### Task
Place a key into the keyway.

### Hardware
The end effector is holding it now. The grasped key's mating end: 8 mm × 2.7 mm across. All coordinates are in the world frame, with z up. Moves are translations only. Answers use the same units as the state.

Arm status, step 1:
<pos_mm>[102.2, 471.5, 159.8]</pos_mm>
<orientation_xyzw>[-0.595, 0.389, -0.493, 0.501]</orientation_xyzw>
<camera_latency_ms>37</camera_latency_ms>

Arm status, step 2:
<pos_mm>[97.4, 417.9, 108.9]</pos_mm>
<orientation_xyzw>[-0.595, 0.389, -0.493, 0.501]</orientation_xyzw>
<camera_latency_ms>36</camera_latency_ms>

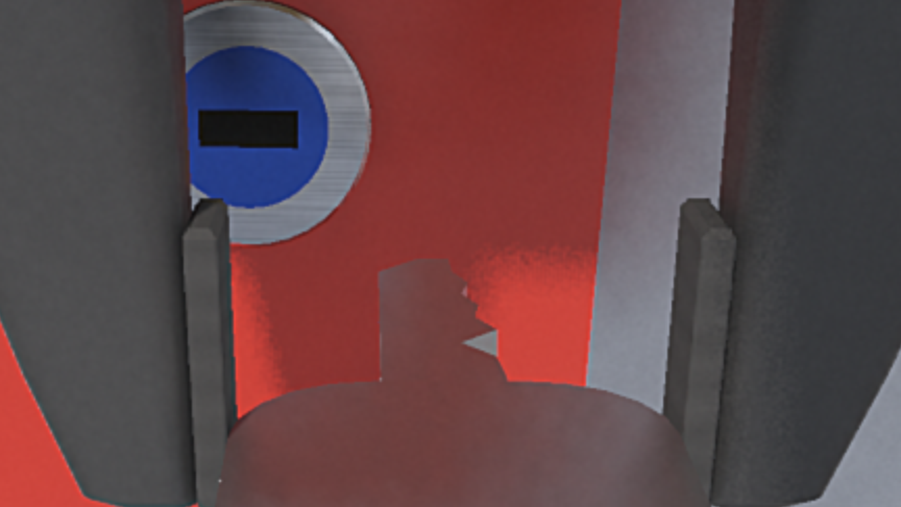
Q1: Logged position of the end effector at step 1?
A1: [102.2, 471.5, 159.8]
